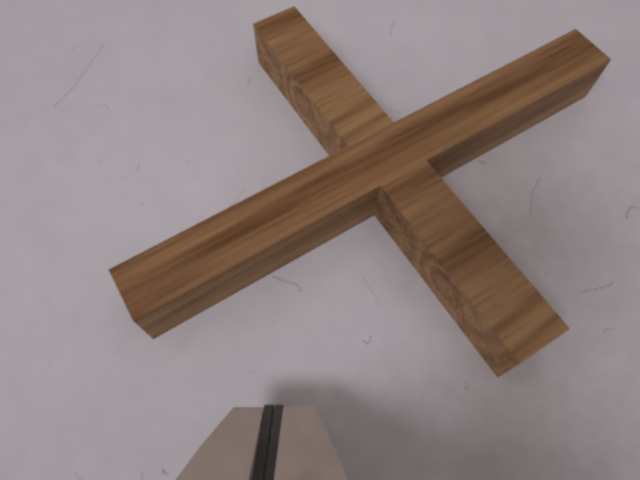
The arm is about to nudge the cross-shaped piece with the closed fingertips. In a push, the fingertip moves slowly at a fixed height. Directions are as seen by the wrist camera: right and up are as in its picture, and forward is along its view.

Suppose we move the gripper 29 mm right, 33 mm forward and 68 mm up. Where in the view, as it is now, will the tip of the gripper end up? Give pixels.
(381, 166)

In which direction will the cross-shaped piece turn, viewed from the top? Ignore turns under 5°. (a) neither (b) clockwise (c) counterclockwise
a
